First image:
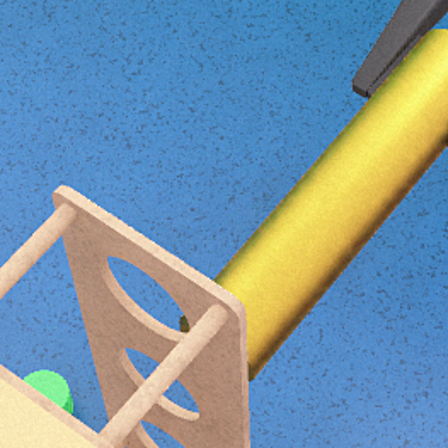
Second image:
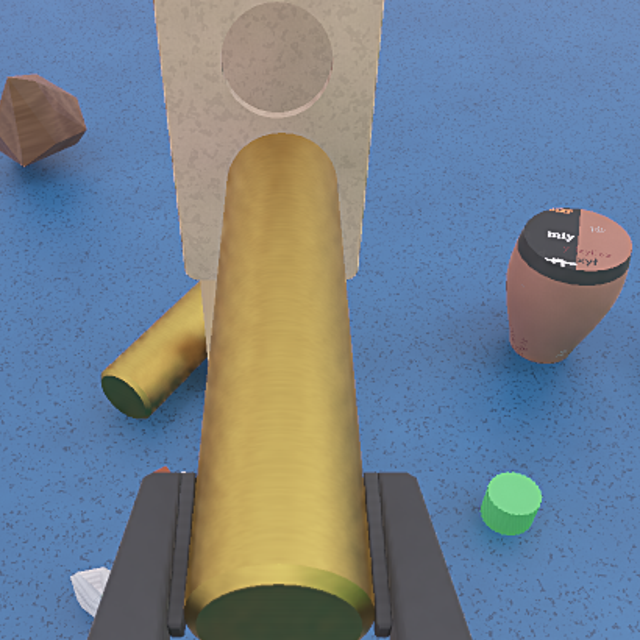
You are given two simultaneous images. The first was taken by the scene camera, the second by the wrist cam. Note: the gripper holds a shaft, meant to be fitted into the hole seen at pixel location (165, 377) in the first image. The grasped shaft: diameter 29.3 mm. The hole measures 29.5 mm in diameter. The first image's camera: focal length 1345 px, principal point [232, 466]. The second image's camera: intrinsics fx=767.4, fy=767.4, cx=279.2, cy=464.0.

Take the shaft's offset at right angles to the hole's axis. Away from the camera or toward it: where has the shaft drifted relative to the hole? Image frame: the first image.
Away from it
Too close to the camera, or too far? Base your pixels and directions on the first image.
Too far.
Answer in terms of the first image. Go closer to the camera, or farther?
Closer.
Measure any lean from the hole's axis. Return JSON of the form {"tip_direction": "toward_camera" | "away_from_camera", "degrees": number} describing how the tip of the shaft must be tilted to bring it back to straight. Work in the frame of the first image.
{"tip_direction": "toward_camera", "degrees": 3}
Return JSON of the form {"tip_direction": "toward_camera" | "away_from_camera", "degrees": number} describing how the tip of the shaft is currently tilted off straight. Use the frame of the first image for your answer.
{"tip_direction": "away_from_camera", "degrees": 3}
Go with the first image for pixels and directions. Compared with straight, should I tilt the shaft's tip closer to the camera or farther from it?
Closer to the camera.
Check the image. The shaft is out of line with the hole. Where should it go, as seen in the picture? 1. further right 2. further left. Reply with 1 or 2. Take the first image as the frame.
2
